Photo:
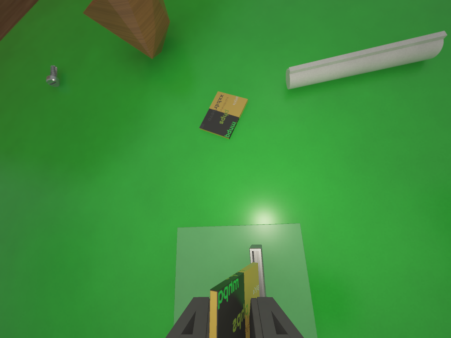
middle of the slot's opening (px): (257, 281)
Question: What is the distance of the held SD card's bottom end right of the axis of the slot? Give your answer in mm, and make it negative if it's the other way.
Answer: 0.4
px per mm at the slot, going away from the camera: 2.5
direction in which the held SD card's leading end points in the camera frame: [0.44, 0.25, 0.86]
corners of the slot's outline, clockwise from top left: (251, 250), (258, 250), (264, 314), (256, 314)
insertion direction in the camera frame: [0.21, 0.28, 0.94]
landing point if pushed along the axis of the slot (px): (258, 284)
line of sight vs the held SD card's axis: 26°
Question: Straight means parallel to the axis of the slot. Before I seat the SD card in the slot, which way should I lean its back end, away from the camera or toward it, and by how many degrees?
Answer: Toward the camera, by 2 degrees.
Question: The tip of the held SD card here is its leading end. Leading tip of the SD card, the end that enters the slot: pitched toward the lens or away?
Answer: Toward the lens
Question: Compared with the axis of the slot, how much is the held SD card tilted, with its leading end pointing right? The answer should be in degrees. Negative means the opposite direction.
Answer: 14
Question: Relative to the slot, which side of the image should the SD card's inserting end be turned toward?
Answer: Left
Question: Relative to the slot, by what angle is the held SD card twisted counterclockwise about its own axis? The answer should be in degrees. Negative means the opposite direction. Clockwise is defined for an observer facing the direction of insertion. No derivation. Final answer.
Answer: -2
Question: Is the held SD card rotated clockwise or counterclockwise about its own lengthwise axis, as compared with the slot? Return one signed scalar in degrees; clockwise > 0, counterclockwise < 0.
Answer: 2
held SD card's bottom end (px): (257, 299)
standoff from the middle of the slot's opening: 16.5 mm
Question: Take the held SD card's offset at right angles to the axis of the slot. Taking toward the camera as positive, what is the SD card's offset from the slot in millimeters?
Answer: -1.0 mm
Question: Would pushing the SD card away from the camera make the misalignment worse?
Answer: Yes
